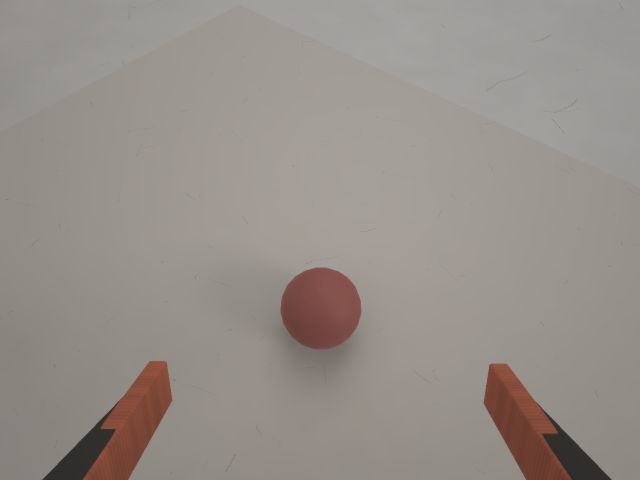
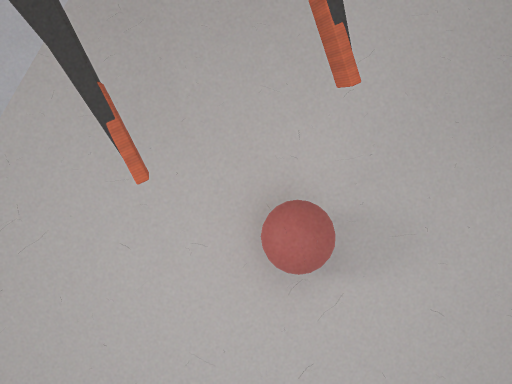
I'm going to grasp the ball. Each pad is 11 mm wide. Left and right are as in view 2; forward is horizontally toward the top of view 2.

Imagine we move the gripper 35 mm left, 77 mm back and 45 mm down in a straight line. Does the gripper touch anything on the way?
Yes.
